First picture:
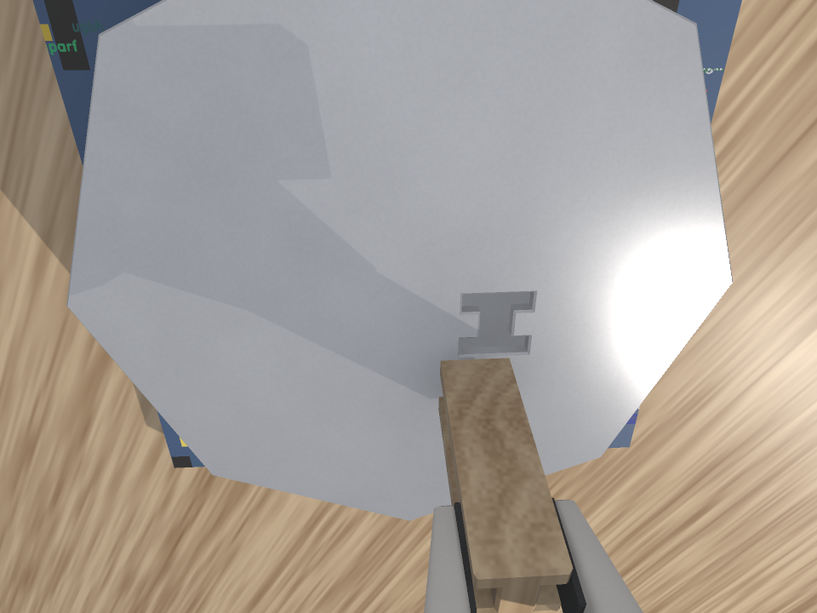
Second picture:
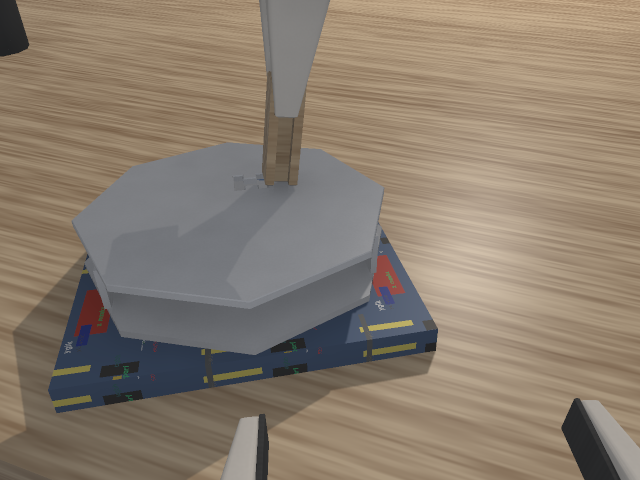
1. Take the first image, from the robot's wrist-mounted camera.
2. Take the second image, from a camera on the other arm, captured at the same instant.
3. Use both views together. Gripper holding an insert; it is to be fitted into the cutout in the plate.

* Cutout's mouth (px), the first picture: (496, 325)
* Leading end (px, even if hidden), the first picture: (472, 382)
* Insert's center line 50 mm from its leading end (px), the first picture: (512, 573)
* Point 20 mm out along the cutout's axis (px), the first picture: (514, 373)
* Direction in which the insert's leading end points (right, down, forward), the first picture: [-0.05, -0.60, 0.80]
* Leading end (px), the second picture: (279, 178)
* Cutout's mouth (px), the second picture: (250, 181)
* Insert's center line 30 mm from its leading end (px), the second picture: (283, 125)
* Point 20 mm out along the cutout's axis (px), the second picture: (247, 147)
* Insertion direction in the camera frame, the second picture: [0.00, 0.84, 0.55]
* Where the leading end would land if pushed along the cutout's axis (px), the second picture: (279, 183)
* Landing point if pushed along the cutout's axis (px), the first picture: (470, 376)
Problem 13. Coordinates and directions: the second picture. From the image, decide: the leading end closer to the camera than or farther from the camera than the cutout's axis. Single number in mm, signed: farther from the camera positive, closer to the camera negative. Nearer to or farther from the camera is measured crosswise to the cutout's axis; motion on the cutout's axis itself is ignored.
-4.4
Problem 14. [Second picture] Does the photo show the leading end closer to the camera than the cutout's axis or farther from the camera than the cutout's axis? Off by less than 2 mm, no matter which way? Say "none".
Closer
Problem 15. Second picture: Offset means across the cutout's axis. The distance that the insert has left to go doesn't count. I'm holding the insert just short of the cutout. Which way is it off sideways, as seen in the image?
Right.
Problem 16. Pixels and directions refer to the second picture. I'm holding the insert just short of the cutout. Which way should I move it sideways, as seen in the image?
Left.
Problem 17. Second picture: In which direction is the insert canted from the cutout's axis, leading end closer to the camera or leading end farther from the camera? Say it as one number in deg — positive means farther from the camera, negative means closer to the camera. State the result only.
-0.6
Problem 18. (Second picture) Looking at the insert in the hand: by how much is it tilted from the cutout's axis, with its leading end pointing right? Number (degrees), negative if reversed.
-7.0
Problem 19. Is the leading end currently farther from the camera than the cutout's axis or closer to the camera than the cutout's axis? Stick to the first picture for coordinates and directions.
Farther
